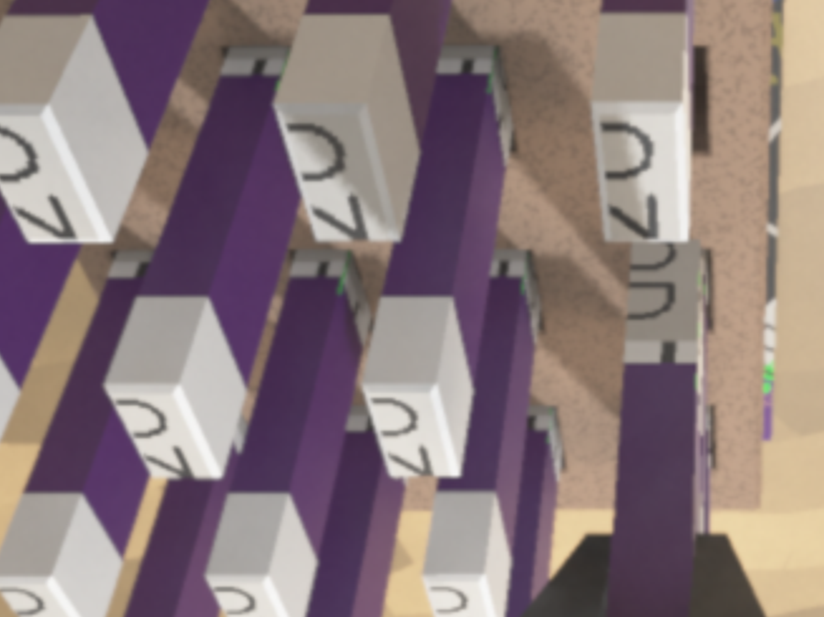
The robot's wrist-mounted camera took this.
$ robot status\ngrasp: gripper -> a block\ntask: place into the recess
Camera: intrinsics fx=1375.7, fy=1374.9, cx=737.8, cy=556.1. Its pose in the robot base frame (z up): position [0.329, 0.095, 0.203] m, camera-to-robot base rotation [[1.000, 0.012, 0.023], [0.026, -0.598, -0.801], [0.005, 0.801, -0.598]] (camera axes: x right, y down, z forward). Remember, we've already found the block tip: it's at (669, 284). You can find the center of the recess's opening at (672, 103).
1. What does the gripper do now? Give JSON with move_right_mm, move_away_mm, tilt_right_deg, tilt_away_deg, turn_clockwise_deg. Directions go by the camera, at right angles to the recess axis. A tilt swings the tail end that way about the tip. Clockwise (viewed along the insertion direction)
{"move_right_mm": -0.5, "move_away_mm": 0.4, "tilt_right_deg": 0, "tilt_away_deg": 0, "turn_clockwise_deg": 0}
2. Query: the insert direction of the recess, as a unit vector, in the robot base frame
[0.00, 0.00, -1.00]
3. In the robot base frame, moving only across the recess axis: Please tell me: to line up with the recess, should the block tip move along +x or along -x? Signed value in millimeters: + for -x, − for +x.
0.5
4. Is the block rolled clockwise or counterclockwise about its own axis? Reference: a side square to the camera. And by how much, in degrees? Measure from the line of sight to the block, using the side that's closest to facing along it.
Counterclockwise, 4°
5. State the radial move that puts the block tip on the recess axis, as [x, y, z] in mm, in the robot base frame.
[-0.5, -0.4, 0.0]
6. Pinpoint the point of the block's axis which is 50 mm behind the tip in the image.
(655, 603)
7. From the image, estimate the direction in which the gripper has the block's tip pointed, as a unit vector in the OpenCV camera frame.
[0.00, -0.80, 0.60]
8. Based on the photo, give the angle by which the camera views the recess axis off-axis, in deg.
35°
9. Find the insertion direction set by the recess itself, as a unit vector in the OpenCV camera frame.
[0.00, -0.80, 0.60]
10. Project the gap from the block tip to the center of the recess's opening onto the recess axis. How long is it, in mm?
39.1 mm
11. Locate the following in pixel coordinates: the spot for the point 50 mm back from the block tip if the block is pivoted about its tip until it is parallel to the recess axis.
(657, 603)
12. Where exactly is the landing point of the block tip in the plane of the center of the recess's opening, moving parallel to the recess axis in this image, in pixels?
(676, 100)
